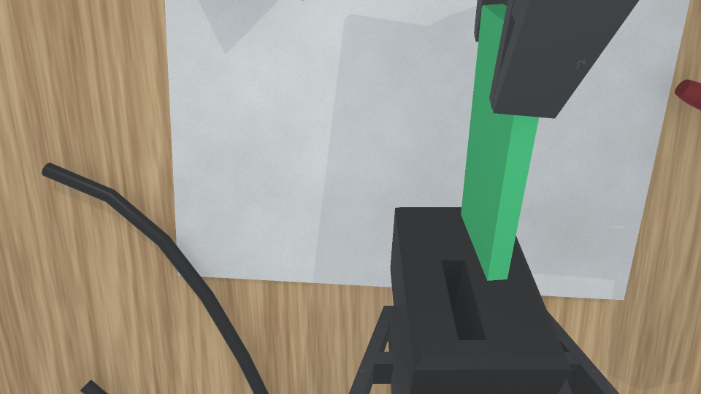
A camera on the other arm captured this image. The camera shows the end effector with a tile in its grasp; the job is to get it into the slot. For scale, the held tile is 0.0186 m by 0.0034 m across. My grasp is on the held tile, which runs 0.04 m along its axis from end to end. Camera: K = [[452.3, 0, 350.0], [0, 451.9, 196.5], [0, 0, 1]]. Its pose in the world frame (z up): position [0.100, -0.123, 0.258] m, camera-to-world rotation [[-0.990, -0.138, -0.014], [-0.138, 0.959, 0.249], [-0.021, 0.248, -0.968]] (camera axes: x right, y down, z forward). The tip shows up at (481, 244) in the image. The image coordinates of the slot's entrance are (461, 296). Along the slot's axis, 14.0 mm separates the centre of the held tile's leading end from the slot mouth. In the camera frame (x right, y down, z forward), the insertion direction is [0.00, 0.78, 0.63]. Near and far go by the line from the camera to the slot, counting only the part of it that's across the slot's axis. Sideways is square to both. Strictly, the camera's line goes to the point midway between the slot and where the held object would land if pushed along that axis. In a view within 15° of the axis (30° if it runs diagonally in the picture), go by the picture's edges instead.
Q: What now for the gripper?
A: Swing the tile's back end 4 degrees right and 2 degrees towards the camera, pivoting on its tip. Roll it 2 degrees clockwise, as seen from its back end. Move the tile 1.3 mm left and 1.3 mm towards the camera. Then guide it straight in.
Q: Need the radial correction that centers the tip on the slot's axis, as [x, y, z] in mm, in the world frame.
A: [1.6, 0.5, 0.7]
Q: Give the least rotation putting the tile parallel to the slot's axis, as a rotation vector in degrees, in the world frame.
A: [-3, -2, -3]
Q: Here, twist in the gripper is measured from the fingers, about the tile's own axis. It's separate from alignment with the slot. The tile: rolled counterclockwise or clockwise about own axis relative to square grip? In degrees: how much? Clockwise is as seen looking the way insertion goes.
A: 9 degrees counterclockwise
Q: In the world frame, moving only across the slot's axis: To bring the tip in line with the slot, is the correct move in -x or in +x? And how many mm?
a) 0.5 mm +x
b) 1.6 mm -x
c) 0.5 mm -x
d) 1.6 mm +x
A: d
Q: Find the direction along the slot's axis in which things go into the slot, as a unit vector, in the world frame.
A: [-0.12, 0.90, -0.41]
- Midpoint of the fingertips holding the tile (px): (508, 68)
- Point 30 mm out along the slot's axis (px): (490, 177)
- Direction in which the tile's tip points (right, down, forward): [0.06, 0.82, 0.58]
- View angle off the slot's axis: 41 degrees
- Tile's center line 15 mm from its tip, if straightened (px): (498, 180)
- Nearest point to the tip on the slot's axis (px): (473, 247)
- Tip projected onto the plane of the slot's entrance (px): (469, 293)
